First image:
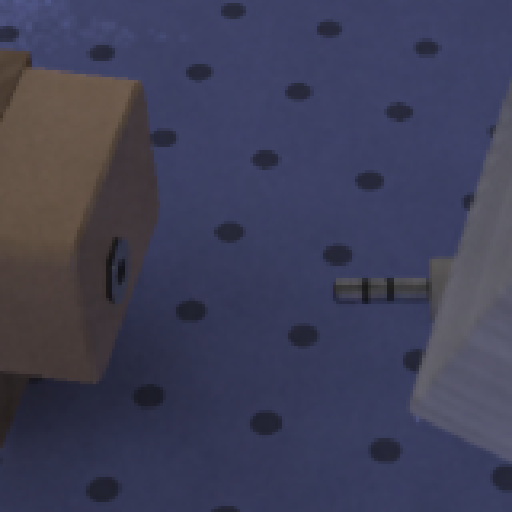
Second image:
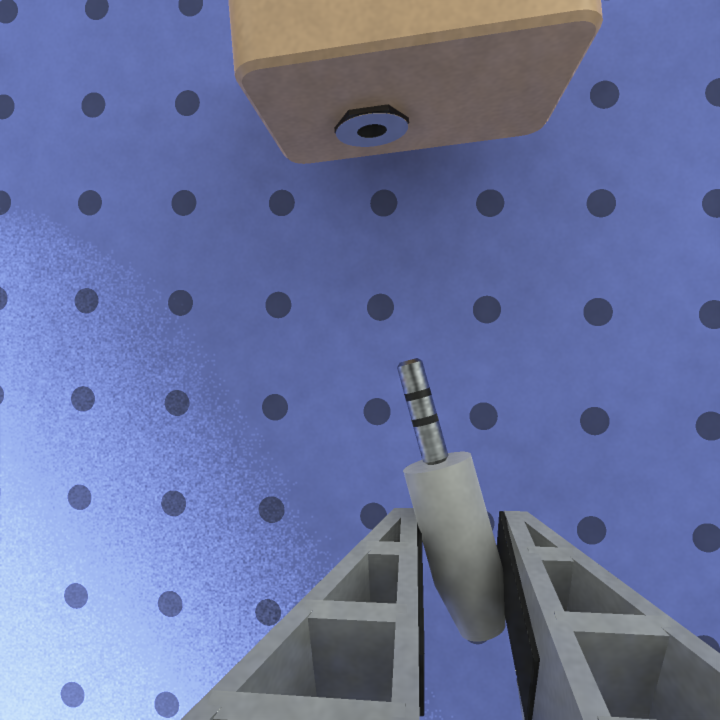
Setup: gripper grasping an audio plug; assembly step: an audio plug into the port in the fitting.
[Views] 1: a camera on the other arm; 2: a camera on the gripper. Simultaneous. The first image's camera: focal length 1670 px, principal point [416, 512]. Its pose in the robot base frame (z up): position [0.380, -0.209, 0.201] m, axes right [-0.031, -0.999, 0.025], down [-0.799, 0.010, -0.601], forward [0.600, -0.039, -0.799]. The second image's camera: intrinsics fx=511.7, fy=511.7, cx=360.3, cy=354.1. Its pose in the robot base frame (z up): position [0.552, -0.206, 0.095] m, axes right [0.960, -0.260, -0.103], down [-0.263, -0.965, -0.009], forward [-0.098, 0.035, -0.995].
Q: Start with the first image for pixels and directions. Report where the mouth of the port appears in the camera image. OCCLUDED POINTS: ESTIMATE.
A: [120, 271]
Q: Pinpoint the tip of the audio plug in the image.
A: [333, 291]
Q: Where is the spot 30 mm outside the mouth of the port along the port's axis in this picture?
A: [324, 296]
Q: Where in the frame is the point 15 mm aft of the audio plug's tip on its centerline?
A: [436, 290]
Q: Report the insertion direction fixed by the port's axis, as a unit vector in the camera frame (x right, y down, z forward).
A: [-0.99, -0.13, 0.07]
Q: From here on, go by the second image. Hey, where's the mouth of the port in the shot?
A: [371, 130]
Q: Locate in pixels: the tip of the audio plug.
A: [408, 360]
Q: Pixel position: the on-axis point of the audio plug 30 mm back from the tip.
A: [469, 580]
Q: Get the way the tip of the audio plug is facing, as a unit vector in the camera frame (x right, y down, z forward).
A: [-0.26, -0.96, 0.04]
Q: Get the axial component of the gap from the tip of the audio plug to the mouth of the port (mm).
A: 31 mm
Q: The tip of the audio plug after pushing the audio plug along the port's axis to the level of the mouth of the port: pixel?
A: [387, 131]
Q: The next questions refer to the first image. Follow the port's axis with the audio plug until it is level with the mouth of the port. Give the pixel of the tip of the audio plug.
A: [125, 265]
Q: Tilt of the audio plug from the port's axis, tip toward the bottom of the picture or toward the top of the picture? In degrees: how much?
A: down, 8 degrees
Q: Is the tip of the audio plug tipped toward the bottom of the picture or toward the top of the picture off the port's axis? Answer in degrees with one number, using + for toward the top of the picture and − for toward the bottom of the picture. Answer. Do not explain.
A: -8
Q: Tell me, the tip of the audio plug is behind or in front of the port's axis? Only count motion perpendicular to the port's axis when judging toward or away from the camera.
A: behind
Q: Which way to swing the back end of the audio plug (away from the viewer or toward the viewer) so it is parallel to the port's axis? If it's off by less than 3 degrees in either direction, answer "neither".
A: toward
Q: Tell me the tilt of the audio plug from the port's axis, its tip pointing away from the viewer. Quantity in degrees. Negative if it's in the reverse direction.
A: -7
